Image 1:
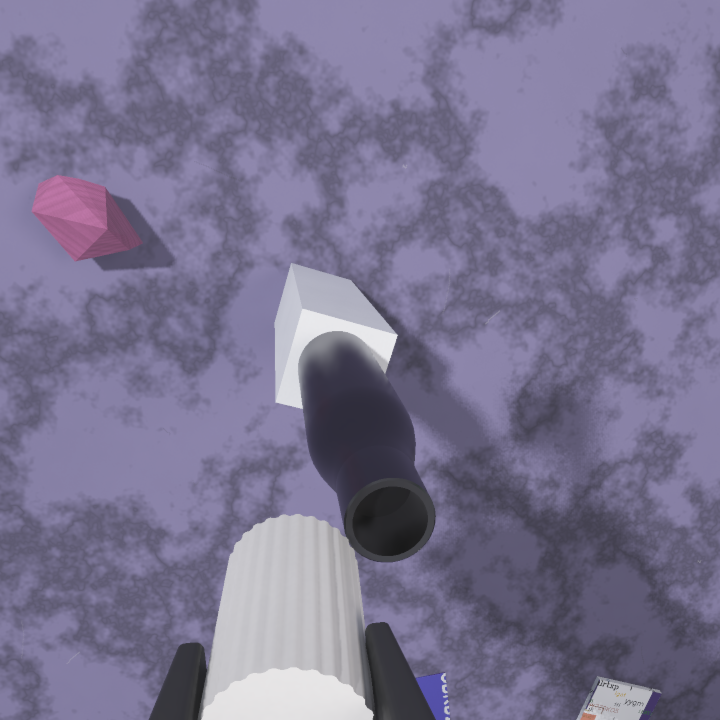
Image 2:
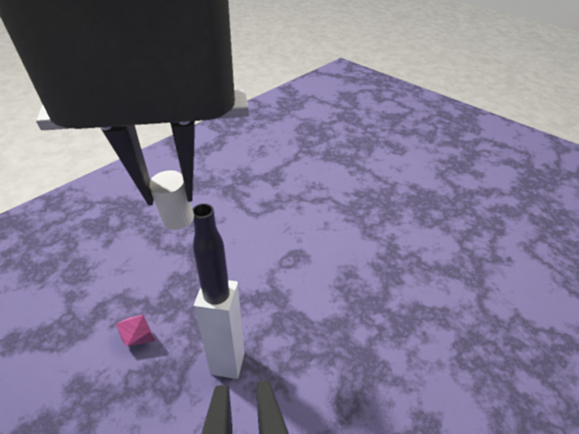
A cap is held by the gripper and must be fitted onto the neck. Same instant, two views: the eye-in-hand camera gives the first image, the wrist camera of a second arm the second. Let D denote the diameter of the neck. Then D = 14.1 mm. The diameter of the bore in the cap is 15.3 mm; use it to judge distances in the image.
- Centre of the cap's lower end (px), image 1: (293,571)
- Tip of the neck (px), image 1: (390,521)
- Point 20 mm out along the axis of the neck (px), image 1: (418,600)
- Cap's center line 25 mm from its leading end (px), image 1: (288,701)
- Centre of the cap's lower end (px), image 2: (178,218)
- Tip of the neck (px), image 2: (202,210)
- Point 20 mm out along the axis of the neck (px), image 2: (198,186)
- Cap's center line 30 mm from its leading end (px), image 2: (166,182)
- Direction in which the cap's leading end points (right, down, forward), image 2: [0.02, 0.69, 0.73]
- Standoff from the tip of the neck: 1 mm
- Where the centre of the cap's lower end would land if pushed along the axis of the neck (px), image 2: (178,219)
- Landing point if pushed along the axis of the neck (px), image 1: (292,568)
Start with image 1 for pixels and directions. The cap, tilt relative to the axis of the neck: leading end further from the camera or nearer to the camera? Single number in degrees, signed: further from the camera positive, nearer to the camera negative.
-2
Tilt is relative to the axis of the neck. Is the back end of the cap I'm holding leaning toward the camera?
No.
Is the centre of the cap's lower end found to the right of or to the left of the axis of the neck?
Left
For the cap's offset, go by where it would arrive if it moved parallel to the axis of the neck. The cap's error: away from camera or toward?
Away from the camera.
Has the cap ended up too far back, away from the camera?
Yes
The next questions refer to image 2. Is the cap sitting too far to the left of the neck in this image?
Yes
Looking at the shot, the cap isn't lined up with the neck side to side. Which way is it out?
Left
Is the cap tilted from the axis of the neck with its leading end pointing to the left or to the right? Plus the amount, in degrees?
Right, 3 degrees
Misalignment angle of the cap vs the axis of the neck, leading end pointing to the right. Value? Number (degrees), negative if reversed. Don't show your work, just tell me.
3
